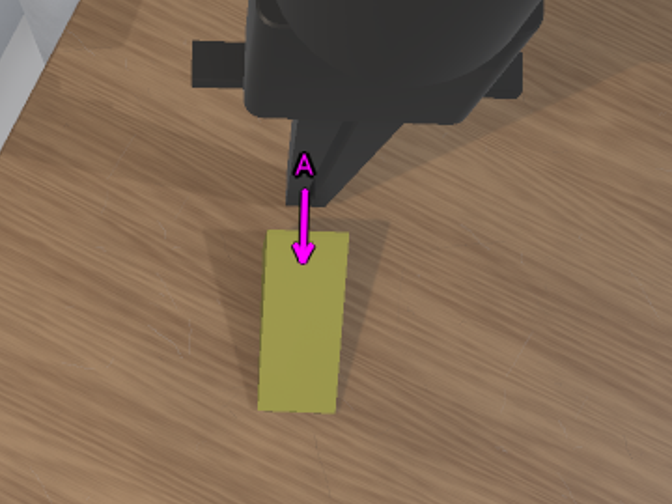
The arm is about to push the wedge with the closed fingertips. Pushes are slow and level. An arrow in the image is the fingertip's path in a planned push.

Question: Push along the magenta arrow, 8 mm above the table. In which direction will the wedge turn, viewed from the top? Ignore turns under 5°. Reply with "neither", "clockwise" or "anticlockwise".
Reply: neither
